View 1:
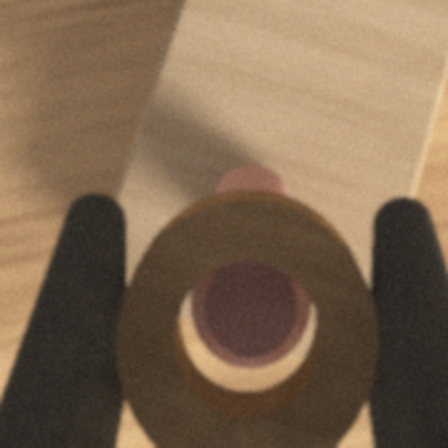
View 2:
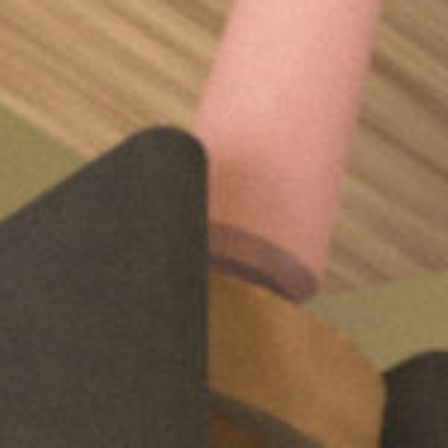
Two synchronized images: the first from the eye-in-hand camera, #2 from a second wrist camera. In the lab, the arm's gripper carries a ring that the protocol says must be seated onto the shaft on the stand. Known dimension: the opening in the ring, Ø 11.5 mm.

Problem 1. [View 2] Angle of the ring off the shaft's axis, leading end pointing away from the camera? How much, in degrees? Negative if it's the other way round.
0

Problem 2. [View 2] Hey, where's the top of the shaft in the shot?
(229, 283)

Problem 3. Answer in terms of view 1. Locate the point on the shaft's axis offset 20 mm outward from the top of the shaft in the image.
(249, 399)

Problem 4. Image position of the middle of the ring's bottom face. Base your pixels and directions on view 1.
(248, 316)

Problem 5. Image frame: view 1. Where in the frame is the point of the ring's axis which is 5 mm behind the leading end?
(247, 336)

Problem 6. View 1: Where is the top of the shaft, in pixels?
(251, 306)

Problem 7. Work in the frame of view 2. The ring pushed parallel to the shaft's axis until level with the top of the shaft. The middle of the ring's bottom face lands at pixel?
(231, 285)

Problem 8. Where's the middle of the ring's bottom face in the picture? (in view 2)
(217, 336)

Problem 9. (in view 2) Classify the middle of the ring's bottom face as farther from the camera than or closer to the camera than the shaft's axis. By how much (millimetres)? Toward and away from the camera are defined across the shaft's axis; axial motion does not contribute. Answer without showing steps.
0 mm

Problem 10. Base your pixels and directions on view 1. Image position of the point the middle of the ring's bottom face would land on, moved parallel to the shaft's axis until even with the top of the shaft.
(248, 306)
